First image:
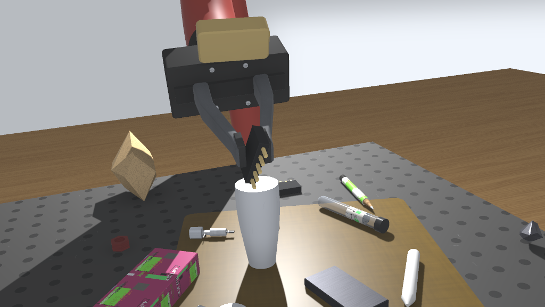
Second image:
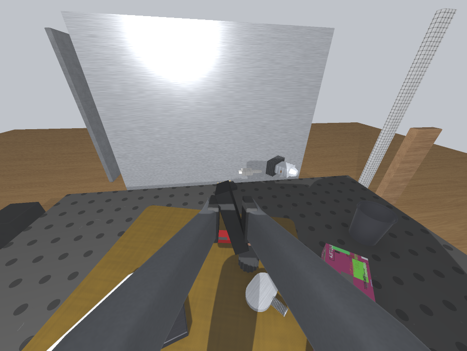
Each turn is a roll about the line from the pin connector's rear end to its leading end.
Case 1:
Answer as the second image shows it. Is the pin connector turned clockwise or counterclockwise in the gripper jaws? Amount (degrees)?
20 degrees counterclockwise
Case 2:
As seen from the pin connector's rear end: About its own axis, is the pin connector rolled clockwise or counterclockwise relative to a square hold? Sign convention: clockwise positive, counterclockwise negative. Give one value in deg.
-20
